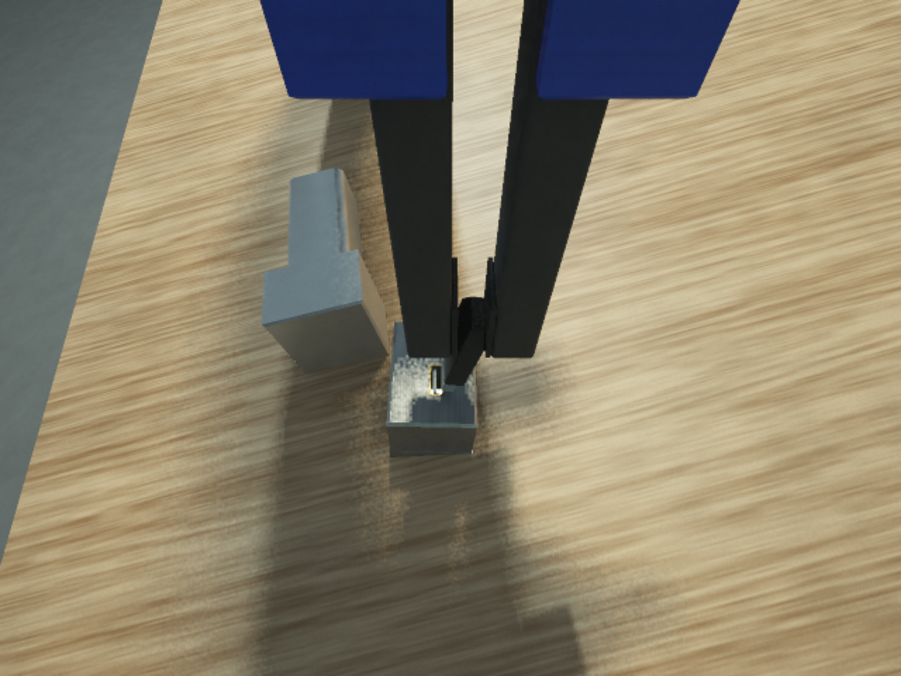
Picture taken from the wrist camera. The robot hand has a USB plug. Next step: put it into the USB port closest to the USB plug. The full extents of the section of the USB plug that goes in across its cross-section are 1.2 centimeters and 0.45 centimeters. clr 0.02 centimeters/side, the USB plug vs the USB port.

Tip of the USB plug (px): (447,377)
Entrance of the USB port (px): (437,379)
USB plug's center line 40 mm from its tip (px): (474,321)
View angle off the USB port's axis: 27 deg
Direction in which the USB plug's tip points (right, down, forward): [-0.21, 0.50, 0.84]
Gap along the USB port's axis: 0.0039 m
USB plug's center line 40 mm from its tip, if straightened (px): (452,316)
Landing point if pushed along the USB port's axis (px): (446,381)

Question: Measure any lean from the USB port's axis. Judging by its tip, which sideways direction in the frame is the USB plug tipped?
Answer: Left

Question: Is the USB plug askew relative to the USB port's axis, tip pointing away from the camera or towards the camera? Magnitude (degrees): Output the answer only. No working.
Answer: Away, 1 deg

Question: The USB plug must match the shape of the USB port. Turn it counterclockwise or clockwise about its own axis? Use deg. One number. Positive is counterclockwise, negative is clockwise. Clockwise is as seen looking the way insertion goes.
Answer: 0
